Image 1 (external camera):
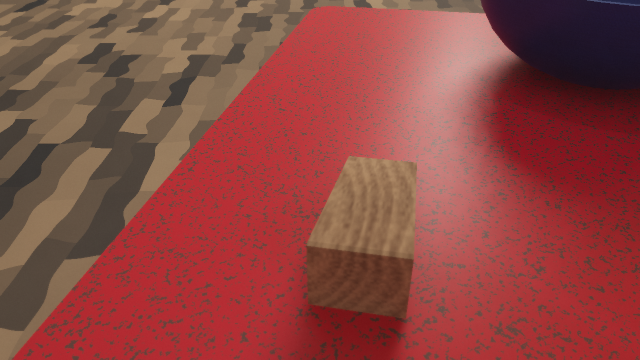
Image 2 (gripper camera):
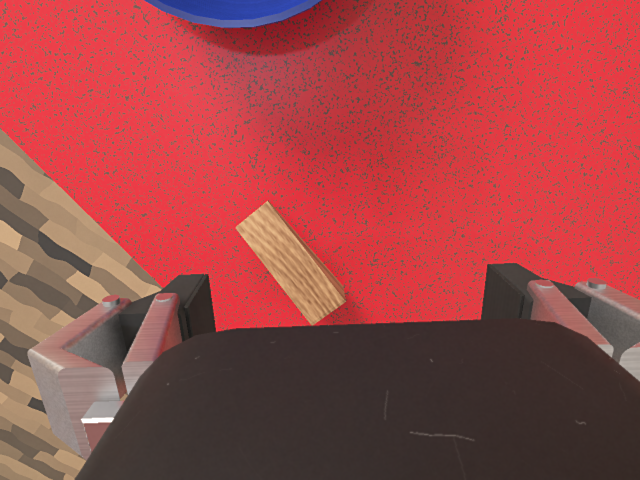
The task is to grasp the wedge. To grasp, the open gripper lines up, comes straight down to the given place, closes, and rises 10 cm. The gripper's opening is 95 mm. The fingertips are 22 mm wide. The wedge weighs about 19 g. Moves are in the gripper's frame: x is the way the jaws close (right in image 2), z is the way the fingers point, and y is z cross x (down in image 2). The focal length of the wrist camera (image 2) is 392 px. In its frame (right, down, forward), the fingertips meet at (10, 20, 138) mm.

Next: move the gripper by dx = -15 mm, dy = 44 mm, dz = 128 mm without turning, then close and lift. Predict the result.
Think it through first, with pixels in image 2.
Open fingertips: (243, 272) and (380, 267)
Their height above the table: 6 mm
Way in: clear.
The fingers overlap it by 16 mm from their tips.
Width at the pads: 43 mm
Once gripped, the pads press on it head-on.
Weight: about 19 g
Center of mass: (300, 272), 1 mm horizontally from the middle of where it's gripped
The pads can hold that.
Answer: It's held firmly, and lifts cleanly.

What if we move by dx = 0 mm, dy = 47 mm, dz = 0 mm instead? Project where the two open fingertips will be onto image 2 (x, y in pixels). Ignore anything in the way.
(227, 410) and (470, 401)

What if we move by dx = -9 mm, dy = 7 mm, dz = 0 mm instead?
(190, 320) and (457, 311)

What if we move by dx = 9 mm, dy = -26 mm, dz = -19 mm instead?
(216, 253) and (552, 242)

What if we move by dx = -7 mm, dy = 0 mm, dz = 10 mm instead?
(200, 291) and (454, 282)

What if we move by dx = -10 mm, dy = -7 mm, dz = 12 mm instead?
(189, 271) and (444, 262)

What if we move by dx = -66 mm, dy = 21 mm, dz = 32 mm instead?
(87, 316) and (301, 308)

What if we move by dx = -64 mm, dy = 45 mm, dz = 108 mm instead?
(162, 289) and (309, 283)

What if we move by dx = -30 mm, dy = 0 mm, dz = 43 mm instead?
(168, 259) and (377, 252)
